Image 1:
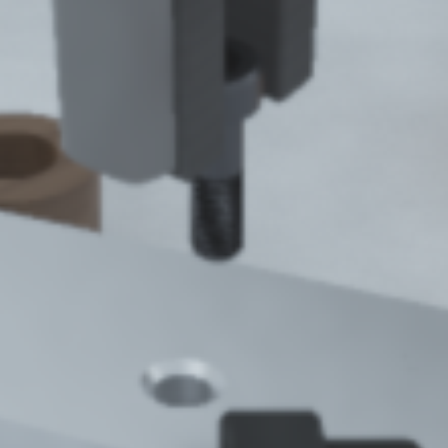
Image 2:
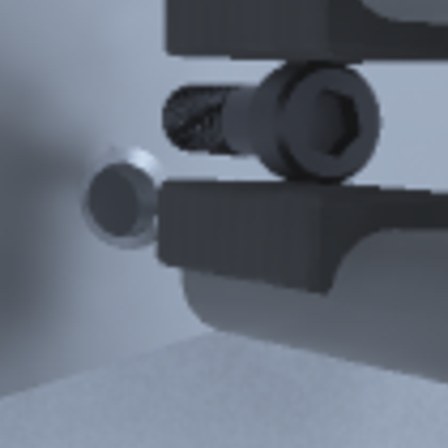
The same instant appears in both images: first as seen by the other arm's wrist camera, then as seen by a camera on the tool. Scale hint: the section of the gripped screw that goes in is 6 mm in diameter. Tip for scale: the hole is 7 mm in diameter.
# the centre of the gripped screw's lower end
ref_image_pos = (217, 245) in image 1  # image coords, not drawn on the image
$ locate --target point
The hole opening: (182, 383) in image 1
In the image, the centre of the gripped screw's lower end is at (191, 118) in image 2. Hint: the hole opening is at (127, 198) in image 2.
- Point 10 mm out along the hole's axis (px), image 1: (184, 308)
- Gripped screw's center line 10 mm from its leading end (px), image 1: (217, 174)
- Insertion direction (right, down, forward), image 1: [0.02, 0.85, 0.53]
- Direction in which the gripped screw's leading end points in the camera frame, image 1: [0.06, 0.75, 0.66]
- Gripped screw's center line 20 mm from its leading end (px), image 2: (300, 122)
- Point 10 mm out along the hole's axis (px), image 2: (165, 186)
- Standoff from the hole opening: 15.6 mm
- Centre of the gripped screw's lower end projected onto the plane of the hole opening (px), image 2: (131, 142)
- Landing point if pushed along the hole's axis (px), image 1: (213, 363)
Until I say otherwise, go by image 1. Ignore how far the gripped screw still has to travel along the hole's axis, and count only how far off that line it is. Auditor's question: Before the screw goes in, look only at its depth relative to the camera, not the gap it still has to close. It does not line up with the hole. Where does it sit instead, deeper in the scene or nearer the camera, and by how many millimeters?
Deeper in the scene, 3.9 mm
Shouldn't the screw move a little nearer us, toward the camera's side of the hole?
Yes
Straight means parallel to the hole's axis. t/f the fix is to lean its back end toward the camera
false
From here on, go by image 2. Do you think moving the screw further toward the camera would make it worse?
No
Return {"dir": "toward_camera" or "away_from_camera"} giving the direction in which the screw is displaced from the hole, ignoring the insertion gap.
{"dir": "away_from_camera"}
